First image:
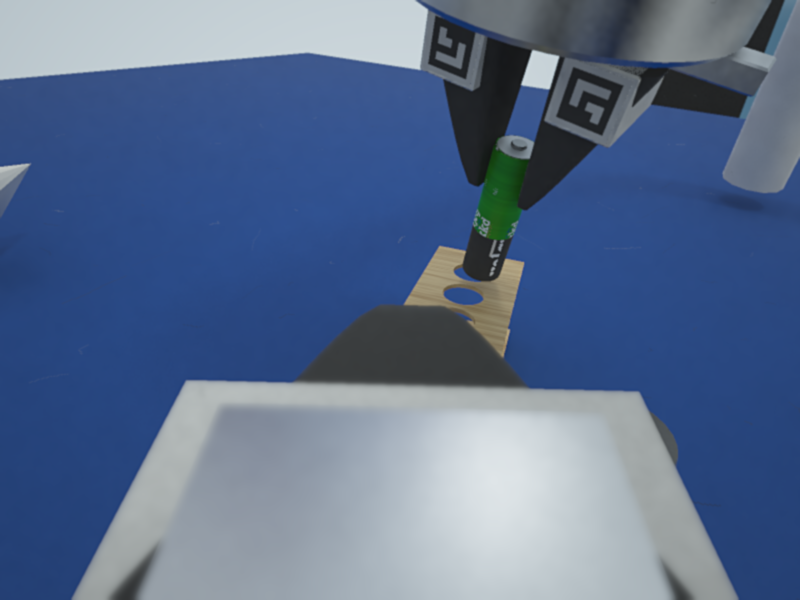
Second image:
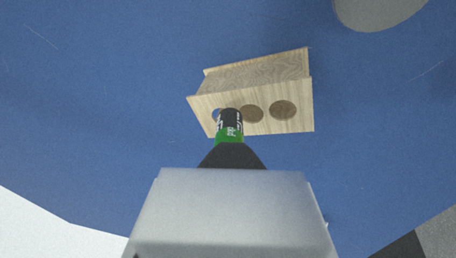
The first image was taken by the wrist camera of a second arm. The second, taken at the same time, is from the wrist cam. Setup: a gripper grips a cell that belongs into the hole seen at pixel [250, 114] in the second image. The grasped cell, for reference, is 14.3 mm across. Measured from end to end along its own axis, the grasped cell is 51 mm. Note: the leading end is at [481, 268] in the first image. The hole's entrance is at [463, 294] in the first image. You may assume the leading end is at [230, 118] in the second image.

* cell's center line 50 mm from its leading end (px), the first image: [518, 146]
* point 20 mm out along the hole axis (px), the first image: [471, 243]
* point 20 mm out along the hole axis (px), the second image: [245, 139]
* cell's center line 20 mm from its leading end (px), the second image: [229, 139]
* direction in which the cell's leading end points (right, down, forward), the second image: [0.03, -0.57, 0.82]
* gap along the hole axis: 5.9 mm
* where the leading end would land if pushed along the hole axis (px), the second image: [232, 111]
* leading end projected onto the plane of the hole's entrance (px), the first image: [478, 282]
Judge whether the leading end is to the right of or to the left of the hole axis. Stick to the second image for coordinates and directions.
left
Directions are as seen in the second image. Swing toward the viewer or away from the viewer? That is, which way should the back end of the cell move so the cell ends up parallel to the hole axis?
away
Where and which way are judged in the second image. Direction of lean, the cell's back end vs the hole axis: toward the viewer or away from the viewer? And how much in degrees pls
toward, 13°
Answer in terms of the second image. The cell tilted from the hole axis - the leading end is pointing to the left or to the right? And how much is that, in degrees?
left, 9°
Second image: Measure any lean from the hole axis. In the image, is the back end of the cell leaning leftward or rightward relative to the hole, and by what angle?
Rightward, 9°
